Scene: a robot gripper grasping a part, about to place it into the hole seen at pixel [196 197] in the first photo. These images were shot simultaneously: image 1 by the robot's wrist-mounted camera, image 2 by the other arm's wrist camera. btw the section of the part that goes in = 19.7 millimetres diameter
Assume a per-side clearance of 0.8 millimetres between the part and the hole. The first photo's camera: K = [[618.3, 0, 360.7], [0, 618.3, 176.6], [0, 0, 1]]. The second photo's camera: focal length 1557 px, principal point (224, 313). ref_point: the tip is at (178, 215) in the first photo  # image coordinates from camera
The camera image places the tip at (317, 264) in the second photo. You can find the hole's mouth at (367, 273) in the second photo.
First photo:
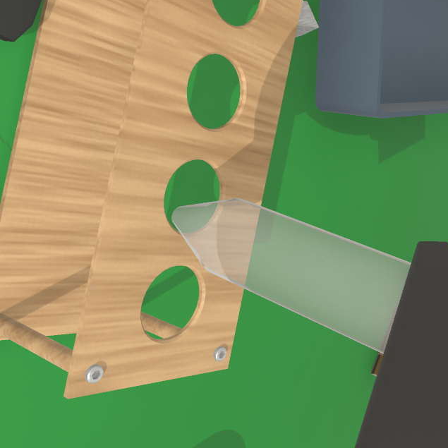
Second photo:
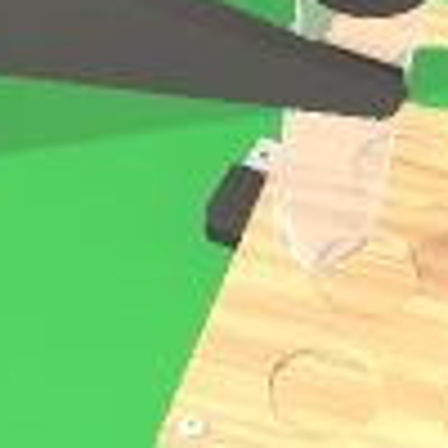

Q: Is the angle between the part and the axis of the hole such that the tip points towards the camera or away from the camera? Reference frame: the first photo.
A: Towards

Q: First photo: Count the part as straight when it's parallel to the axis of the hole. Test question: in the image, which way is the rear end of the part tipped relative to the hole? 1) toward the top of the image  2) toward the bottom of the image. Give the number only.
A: 2

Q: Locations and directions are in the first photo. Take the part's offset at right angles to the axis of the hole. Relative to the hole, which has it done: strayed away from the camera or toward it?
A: toward

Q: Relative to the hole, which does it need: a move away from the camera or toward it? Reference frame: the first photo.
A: away

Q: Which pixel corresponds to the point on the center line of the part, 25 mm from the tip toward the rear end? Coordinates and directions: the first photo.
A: (250, 245)

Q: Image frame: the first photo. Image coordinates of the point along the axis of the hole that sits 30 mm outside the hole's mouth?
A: (277, 217)

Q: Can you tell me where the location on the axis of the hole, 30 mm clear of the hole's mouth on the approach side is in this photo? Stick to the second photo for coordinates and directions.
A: (379, 176)

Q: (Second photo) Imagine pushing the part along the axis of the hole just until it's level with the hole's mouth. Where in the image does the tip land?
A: (315, 279)

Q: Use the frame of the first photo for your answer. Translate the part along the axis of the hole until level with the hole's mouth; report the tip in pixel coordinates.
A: (166, 211)

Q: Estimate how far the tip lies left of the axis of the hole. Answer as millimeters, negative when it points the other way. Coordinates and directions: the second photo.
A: 10.3

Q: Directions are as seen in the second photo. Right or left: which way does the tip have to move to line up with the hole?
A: Right
